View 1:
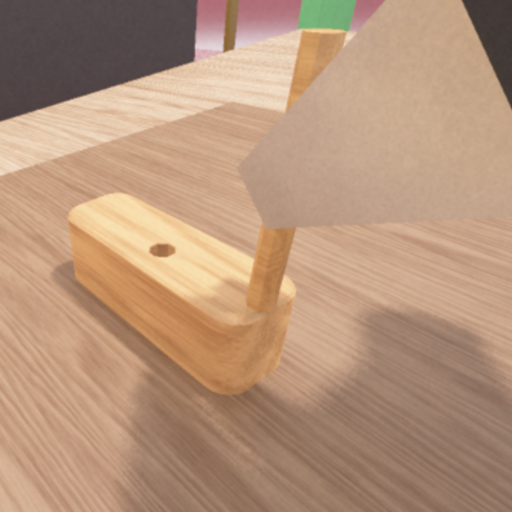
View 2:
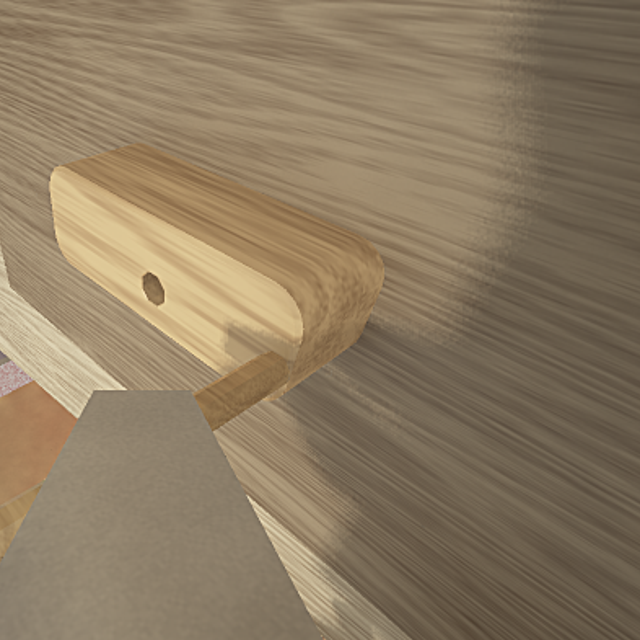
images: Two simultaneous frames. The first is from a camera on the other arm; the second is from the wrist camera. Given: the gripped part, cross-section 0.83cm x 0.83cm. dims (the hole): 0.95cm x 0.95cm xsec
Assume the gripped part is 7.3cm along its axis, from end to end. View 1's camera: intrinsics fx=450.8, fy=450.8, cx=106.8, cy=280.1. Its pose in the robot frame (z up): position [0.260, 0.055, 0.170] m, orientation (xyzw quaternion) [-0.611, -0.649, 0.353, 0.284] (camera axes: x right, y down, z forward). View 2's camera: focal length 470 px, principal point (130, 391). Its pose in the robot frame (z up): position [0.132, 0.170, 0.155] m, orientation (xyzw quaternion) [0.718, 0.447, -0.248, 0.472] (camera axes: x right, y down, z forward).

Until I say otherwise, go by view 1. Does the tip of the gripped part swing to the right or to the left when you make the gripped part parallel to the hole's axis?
Right
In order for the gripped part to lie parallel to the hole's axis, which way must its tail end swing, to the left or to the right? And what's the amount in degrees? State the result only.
3° left
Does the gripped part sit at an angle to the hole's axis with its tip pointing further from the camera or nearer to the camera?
Nearer
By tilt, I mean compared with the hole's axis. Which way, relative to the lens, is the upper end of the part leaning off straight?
Away from the lens
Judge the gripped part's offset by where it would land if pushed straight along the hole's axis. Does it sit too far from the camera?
No.
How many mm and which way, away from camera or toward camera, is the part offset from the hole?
28 mm toward the camera.
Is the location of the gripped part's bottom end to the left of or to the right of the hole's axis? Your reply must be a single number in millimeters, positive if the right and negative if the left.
33
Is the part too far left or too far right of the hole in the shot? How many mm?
Right, 33 mm
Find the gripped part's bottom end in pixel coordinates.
(260, 304)
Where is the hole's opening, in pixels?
(162, 249)
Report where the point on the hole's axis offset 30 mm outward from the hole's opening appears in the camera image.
(162, 172)
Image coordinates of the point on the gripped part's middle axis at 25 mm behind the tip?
(277, 231)
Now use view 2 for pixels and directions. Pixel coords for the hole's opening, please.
(152, 289)
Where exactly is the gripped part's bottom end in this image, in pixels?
(273, 368)
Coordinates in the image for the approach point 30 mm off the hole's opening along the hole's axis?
(63, 332)
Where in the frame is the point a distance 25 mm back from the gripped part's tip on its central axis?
(197, 415)
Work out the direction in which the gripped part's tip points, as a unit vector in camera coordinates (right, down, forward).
[0.77, -0.41, 0.48]
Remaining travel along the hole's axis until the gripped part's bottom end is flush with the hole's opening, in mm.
0 mm
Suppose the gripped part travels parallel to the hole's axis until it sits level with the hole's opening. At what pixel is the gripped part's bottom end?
(274, 367)
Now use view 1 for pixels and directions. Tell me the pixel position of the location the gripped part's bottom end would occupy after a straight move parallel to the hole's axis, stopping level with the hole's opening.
(260, 305)
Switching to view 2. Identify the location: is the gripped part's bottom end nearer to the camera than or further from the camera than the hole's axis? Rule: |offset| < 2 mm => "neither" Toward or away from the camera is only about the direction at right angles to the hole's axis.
Nearer
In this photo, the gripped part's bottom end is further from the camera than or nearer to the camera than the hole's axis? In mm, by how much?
29 mm nearer
